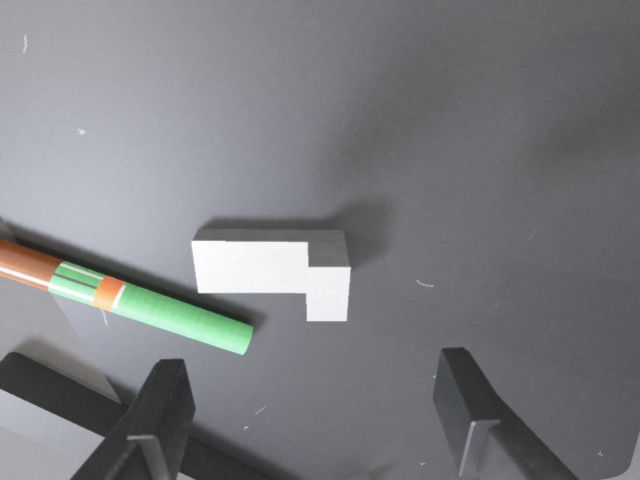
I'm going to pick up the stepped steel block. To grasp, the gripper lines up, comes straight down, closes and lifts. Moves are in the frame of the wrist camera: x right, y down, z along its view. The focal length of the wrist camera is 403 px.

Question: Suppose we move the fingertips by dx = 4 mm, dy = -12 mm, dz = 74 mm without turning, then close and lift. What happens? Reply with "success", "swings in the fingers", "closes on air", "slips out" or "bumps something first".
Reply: success

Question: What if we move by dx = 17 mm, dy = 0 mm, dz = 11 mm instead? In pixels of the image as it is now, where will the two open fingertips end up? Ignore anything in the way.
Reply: [251, 371] and [475, 362]

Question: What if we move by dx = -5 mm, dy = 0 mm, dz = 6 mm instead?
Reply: [182, 378] and [417, 368]

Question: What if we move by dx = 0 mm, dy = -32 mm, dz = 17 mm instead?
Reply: [206, 278] and [422, 270]

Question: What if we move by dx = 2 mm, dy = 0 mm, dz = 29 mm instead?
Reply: [218, 357] and [419, 350]

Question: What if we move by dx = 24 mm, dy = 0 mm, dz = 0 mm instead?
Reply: [267, 384] and [511, 374]

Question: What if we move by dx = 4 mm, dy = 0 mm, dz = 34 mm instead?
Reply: [226, 354] and [420, 346]

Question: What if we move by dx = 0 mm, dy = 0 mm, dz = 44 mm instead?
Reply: [224, 347] and [406, 340]
